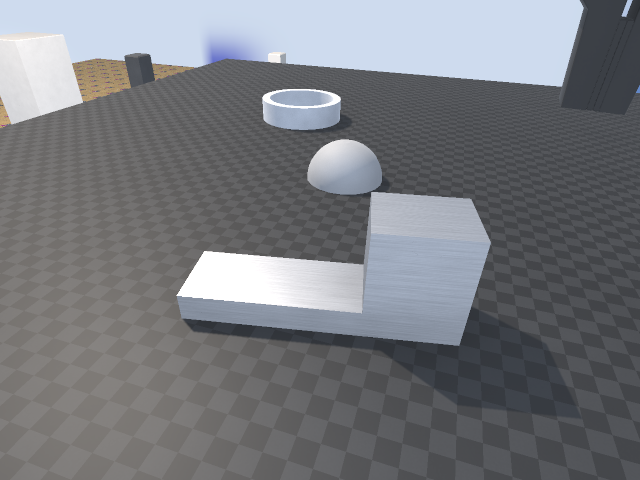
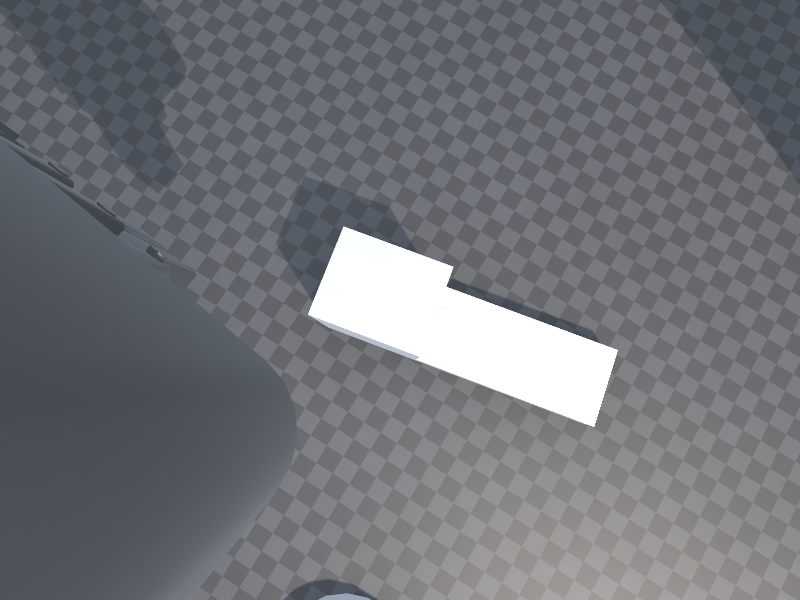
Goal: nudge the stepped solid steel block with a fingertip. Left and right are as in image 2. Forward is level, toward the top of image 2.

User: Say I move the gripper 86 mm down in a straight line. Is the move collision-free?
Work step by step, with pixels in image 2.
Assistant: Path of the gripper's tip: (148, 275) to (238, 310)
Height above the table: 102 mm to 15 mm
Nothing is in the way.
Answer: Yes.
